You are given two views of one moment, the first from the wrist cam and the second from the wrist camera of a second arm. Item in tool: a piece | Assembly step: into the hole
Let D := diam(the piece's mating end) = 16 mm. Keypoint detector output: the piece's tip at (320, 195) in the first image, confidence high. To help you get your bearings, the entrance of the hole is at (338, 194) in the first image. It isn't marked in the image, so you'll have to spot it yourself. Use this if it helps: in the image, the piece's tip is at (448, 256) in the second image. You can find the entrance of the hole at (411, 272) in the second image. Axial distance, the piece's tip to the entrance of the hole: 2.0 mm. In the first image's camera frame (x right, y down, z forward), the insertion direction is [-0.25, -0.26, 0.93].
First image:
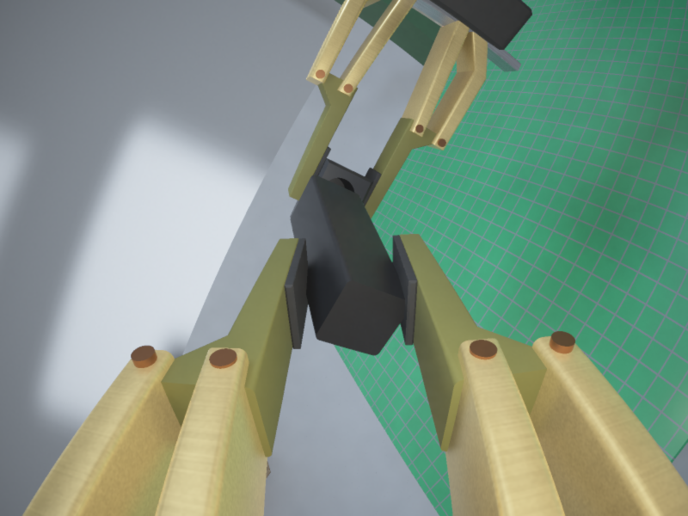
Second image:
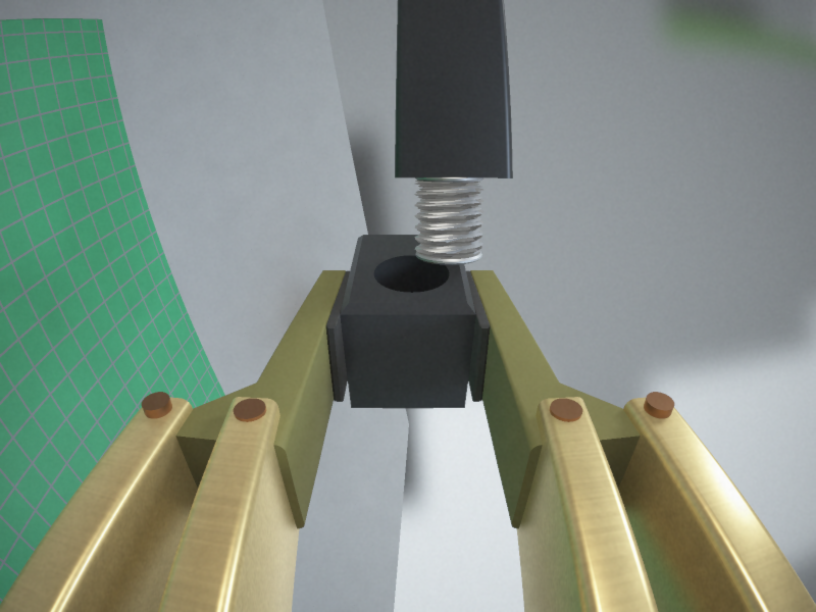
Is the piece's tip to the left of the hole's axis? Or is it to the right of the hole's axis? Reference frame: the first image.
left
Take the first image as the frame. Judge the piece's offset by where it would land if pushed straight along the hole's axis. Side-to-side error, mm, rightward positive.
-9.5 mm
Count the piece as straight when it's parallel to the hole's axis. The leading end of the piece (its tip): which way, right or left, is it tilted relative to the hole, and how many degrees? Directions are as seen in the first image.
Right, 5°
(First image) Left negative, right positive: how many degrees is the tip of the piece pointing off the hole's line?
5°
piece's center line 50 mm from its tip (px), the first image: (334, 236)
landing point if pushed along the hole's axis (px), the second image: (448, 264)
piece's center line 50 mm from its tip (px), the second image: (447, 40)
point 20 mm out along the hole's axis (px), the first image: (348, 198)
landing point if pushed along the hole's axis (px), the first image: (319, 194)
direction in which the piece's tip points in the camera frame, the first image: [-0.16, -0.46, 0.87]
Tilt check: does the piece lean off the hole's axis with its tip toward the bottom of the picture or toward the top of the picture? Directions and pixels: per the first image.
up
